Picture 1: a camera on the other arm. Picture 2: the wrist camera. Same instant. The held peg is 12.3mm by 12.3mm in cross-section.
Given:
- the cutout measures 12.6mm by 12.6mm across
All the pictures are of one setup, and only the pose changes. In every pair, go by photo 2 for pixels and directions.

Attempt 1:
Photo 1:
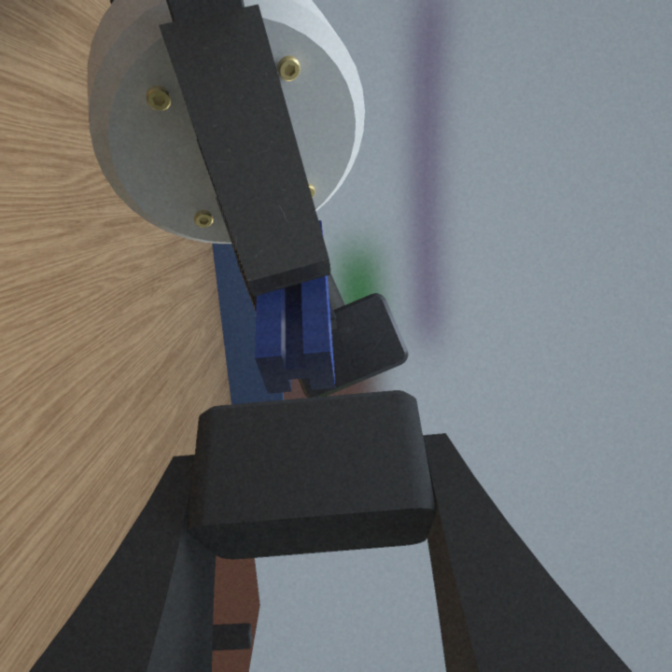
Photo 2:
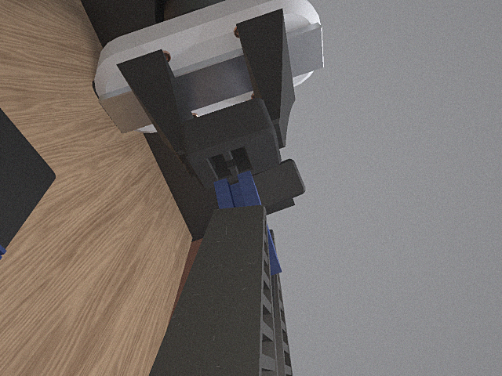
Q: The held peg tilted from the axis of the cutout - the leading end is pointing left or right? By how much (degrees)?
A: 0°
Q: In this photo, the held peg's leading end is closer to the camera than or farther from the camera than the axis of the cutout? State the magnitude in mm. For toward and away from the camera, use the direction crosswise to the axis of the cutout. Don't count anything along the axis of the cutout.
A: 0 mm
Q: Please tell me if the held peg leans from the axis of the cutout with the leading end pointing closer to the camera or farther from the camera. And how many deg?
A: 0°
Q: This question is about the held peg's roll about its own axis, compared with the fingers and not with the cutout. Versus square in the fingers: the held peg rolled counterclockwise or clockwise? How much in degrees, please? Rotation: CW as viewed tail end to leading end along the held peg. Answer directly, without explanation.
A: 0°
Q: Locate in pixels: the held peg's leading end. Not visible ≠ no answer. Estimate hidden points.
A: (236, 186)
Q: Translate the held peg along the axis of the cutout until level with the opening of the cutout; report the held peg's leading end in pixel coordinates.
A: (230, 164)
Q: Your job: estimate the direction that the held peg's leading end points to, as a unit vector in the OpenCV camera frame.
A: [-0.24, -0.80, 0.55]

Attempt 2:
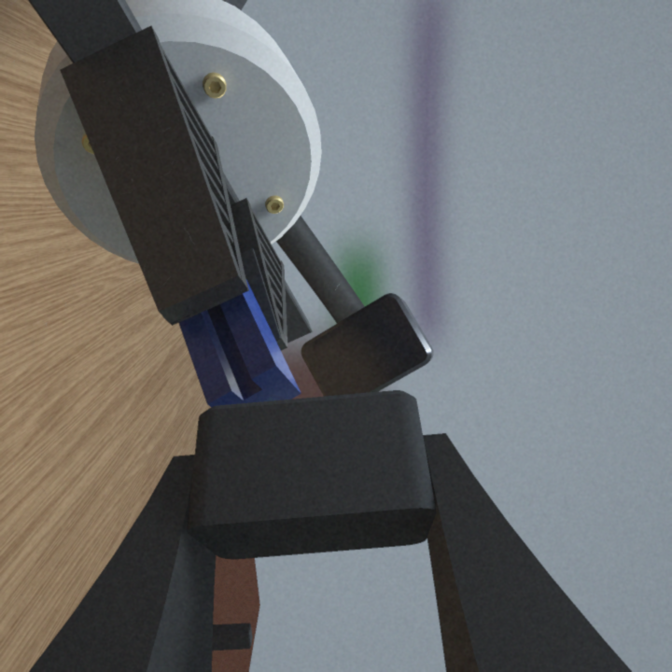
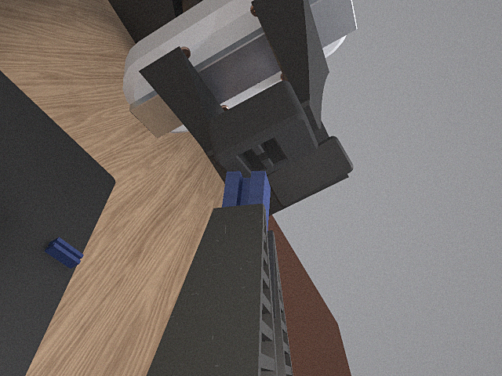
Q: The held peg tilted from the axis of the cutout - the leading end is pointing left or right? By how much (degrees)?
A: right, 21°
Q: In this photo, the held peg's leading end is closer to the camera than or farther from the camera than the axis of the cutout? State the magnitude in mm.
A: farther, 2 mm
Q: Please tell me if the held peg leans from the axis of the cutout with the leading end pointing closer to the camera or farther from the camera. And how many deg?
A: closer, 6°
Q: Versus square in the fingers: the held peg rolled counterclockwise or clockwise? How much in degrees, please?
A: clockwise, 1°
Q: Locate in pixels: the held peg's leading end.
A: (249, 180)
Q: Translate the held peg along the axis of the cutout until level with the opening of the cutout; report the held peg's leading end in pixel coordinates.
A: (245, 167)
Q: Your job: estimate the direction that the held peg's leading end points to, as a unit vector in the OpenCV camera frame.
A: [0.08, -0.91, 0.41]
